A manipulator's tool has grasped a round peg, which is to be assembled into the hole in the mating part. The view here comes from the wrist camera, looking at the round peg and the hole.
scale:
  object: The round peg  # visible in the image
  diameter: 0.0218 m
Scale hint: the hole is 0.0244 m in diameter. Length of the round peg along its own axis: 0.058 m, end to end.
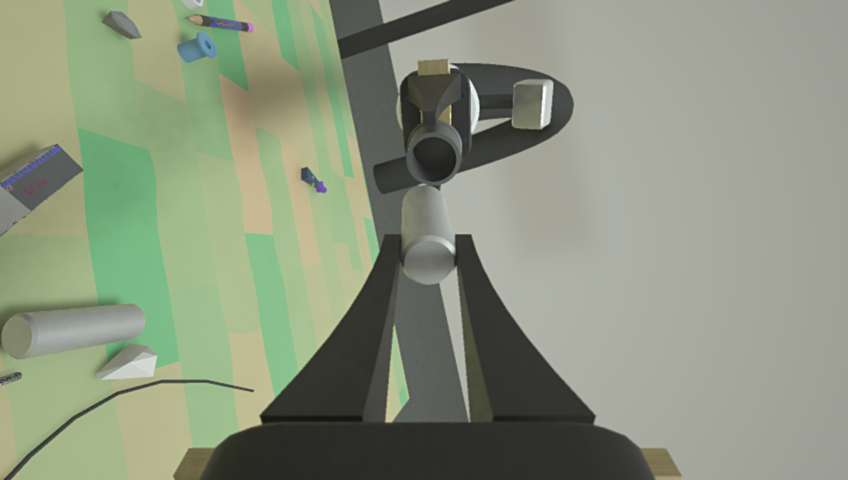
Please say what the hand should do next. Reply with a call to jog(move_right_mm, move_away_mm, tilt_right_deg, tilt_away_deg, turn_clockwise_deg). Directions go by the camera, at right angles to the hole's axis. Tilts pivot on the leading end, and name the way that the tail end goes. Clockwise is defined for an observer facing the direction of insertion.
jog(2.4, -17.5, -5, 2, 0)
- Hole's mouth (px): (433, 160)
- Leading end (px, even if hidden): (423, 204)
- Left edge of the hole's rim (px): (410, 157)
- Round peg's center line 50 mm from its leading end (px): (428, 253)
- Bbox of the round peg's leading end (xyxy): [405, 187, 442, 221]
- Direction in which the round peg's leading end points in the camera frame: [-0.05, -0.48, 0.88]
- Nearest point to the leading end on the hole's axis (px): (432, 172)
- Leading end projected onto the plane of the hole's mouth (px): (425, 190)
